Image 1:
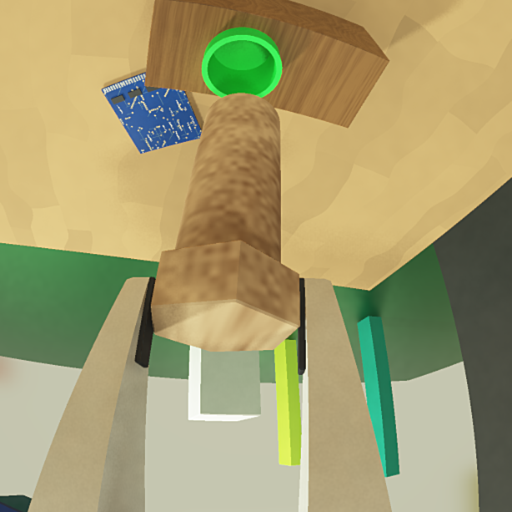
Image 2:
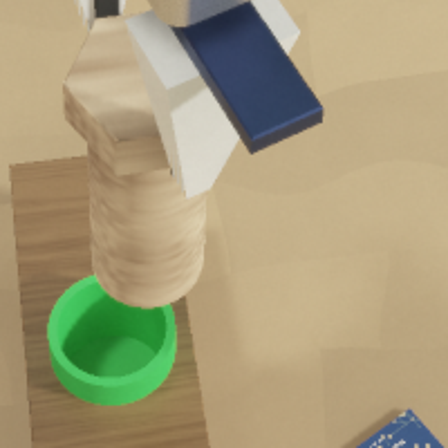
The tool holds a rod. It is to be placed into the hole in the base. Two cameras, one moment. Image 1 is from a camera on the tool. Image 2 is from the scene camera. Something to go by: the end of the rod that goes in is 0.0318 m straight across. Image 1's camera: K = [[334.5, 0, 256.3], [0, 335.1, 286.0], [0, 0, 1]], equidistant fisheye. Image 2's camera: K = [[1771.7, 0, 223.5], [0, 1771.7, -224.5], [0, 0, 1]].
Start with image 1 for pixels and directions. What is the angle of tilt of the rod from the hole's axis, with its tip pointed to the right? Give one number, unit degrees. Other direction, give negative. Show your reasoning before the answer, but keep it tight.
Tip at (242, 124)
50 mm back along its center line: (232, 214)
If it were straight, that would be at (242, 215)
The difference has a component of 10.7 px to the left
At about 3.07 px/mm, that's 10.7 / 3.07 = 3.5 mm
Its back end leans asin(3.5 / 50) = 4° that way, so its tip points to the right
=> 4

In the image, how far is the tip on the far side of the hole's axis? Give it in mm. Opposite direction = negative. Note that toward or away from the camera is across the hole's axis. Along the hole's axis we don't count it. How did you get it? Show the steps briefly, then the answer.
Image 1: tip at (242, 124), hole at (241, 70)
Image 2: tip at (147, 256), hole at (111, 327)
Let g be the gap along the axis, d the offset away from image 1's camera, and s the offset to the right in image 1
s ≈ 0.4 mm
In image 1 it looks 23.7 mm out along the axis: 0.45 g + 0.89 d = 23.7
In image 2 it looks 11.1 mm across the axis (right is positive): 0.95 d - 0.31 s = 11.1
Solving: g = 29.3 mm, d = 11.8 mm
=> 11.8

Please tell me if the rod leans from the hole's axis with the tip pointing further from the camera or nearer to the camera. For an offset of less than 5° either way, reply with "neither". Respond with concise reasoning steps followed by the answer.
Tip at (242, 124)
50 mm back along its center line: (232, 214)
If it were straight, that would be at (242, 215)
The difference has a component of 0.9 px nearer to the camera
At about 1.9 px/mm, that's 0.9 / 1.9 = 0.5 mm
Its back end leans asin(0.5 / 50) = 1° that way, so its tip points further from the camera
=> neither
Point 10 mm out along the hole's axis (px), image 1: (241, 79)
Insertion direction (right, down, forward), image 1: [-0.03, -0.90, 0.44]
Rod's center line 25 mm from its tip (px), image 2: (147, 209)
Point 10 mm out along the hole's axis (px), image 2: (111, 308)
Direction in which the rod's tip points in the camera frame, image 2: [-0.03, 0.70, 0.71]
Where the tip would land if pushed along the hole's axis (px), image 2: (148, 312)
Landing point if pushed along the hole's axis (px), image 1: (242, 90)

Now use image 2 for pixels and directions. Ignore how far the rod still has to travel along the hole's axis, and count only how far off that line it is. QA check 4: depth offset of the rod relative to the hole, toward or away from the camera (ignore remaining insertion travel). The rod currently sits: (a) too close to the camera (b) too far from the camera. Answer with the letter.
b

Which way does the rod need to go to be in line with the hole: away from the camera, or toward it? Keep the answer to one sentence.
It needs to go toward the camera.
